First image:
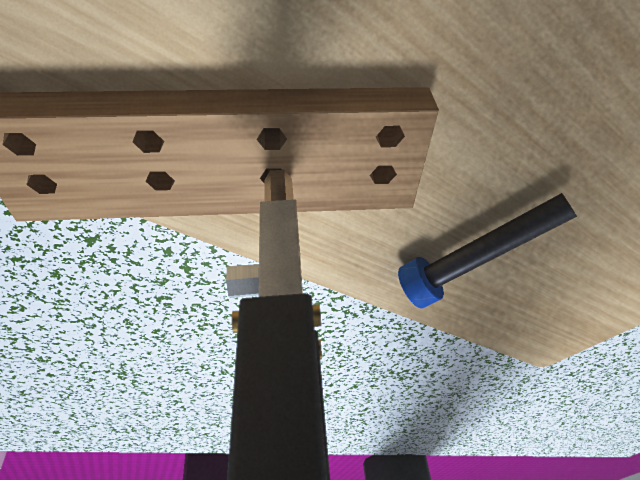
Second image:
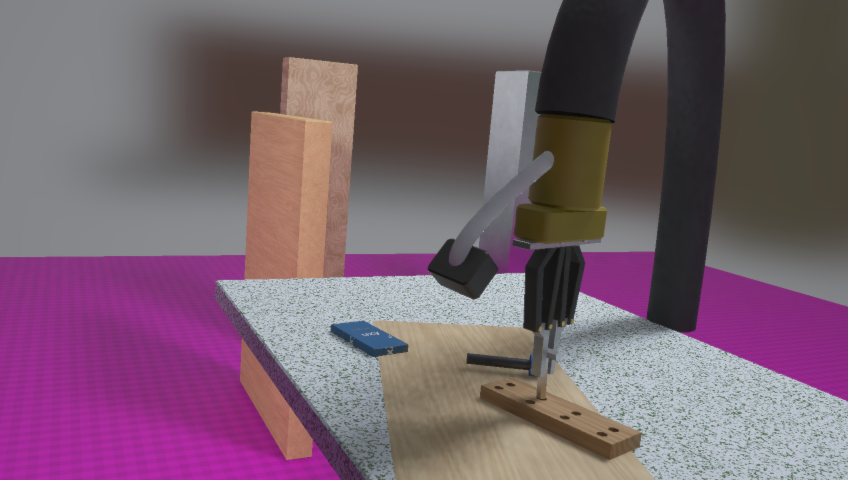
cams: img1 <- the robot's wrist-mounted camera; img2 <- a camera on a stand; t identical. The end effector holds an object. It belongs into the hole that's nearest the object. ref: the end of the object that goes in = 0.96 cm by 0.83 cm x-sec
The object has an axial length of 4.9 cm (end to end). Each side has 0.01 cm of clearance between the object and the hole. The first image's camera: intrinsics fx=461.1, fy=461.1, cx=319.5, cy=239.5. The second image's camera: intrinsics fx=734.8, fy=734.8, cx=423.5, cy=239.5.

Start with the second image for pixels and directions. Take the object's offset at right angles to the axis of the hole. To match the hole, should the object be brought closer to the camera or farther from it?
Closer

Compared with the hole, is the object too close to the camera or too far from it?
Too far

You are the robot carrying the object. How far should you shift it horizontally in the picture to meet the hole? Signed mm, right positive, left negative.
+1 mm

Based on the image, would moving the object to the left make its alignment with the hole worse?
Yes

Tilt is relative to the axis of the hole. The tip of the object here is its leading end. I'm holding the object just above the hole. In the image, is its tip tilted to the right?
Yes

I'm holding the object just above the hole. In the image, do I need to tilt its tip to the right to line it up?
No

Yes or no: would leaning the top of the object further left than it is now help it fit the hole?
no
